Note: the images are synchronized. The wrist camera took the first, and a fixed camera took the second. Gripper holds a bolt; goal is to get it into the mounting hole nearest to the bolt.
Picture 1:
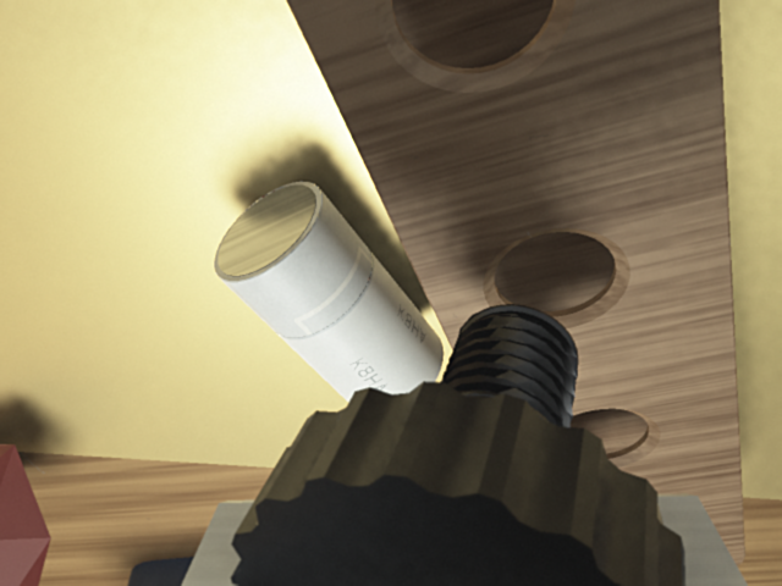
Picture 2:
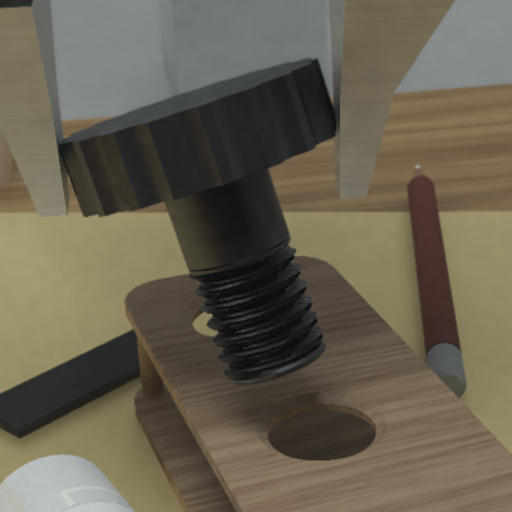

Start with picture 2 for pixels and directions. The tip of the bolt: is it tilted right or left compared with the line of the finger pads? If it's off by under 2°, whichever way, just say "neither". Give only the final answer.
right

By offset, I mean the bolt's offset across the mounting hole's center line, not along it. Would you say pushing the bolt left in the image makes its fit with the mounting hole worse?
Yes

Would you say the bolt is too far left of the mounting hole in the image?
Yes

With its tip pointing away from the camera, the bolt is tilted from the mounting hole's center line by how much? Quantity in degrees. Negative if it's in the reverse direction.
-12.5

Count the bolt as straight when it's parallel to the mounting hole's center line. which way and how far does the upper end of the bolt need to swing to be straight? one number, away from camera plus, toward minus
-12.5°

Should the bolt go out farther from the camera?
Yes

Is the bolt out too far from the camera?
No

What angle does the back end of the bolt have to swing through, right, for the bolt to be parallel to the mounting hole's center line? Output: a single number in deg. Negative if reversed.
15.7
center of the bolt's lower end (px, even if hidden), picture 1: (517, 352)
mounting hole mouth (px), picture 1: (555, 283)
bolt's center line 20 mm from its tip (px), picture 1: (493, 438)
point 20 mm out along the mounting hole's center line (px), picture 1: (573, 376)
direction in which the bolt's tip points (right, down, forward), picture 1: [0.31, -0.52, 0.80]
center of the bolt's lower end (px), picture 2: (277, 364)
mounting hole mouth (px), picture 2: (321, 424)
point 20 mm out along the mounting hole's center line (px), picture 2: (318, 330)
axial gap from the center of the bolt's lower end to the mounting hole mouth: 14 mm
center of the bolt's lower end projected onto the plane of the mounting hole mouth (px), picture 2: (280, 430)
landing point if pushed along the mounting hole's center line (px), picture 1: (509, 289)
